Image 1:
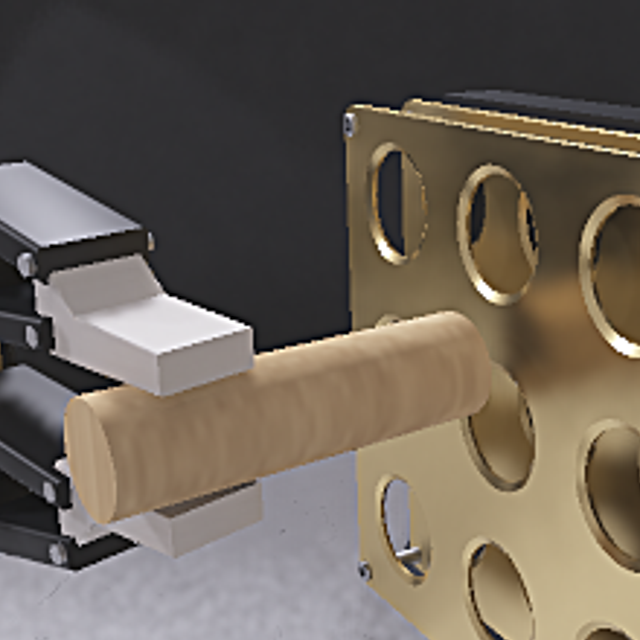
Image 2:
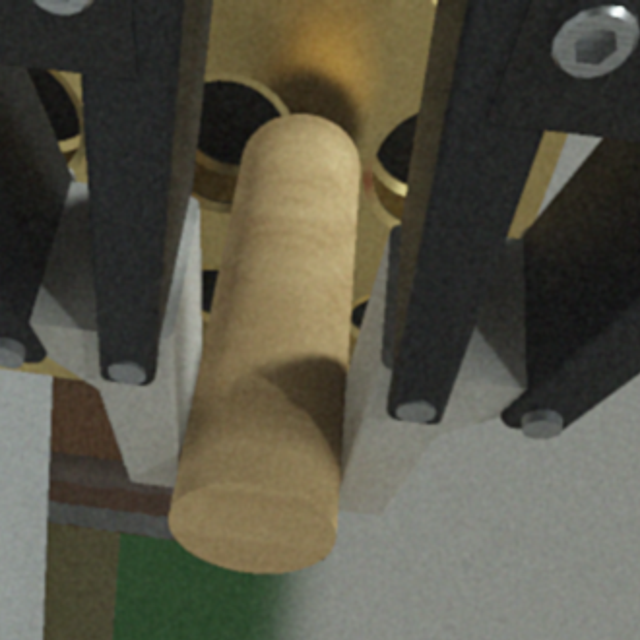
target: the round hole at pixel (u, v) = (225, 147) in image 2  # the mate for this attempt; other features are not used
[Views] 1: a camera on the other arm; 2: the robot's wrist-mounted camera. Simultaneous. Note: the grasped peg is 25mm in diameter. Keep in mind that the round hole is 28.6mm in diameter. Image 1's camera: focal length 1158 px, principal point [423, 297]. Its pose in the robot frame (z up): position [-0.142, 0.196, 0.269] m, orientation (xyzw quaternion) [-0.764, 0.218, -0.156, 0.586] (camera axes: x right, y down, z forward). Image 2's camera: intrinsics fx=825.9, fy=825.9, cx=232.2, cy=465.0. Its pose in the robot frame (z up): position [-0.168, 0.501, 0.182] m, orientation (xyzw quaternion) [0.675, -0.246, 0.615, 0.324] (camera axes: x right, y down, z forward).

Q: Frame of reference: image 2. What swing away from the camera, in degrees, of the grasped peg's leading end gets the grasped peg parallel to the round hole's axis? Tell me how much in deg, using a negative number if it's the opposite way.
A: 6
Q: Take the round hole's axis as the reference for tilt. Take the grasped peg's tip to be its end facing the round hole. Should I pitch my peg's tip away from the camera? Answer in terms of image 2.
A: Yes.
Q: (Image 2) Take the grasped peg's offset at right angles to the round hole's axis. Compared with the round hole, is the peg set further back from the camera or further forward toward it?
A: Further forward
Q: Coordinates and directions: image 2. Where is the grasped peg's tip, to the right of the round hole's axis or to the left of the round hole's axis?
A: Right
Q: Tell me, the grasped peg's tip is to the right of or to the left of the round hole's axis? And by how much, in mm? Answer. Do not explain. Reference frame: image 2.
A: 16.9 mm right
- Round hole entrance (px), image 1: [495, 426]
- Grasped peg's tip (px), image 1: [457, 363]
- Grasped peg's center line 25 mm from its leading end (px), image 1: [370, 386]
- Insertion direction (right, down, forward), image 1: [0.86, -0.15, 0.49]
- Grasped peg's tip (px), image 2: [300, 169]
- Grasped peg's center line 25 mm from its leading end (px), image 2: [290, 245]
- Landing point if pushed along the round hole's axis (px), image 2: [303, 148]
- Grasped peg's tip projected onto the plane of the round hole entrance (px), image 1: [490, 356]
